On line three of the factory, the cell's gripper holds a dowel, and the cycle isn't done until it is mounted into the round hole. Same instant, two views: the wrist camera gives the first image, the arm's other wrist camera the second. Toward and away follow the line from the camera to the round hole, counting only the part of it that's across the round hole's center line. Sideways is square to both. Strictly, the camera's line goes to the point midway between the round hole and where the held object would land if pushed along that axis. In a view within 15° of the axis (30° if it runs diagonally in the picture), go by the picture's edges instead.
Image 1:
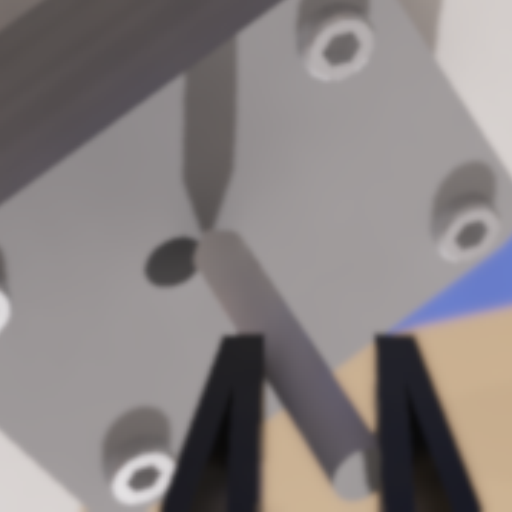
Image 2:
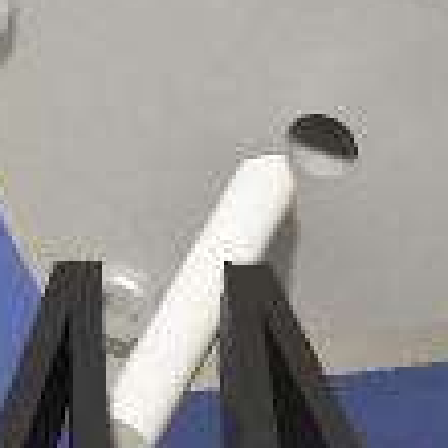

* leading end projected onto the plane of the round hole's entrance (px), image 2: (280, 158)
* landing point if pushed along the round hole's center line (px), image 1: (207, 233)

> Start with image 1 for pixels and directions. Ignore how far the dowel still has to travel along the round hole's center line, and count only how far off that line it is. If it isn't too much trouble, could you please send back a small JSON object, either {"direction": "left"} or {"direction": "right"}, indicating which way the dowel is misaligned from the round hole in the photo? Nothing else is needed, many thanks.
{"direction": "right"}

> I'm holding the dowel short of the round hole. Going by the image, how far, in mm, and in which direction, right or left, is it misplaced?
3 mm, right
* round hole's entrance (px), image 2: (322, 145)
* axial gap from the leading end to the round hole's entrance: 0 mm
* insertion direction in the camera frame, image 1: [-0.39, -0.44, 0.81]
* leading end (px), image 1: (208, 235)
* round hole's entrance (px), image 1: (174, 262)

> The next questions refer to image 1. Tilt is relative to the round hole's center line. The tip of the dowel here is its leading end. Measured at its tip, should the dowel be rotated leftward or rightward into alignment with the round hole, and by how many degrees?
Rightward, 2.0°

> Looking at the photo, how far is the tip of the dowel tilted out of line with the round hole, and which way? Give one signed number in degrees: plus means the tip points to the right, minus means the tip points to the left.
-2.0°
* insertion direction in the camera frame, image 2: [0.40, -0.58, 0.71]
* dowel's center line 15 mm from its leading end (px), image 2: (196, 308)

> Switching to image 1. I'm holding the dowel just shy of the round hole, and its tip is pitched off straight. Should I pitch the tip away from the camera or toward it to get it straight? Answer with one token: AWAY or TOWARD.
TOWARD
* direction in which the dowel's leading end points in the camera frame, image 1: [-0.40, -0.36, 0.84]

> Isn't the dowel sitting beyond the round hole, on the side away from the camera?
No

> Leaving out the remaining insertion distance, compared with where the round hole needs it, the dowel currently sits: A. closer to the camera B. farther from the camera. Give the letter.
A
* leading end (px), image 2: (279, 160)
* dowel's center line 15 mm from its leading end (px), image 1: (286, 356)
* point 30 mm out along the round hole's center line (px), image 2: (151, 431)

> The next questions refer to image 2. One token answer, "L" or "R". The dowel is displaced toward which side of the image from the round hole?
L

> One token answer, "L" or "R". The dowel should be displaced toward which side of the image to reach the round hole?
R
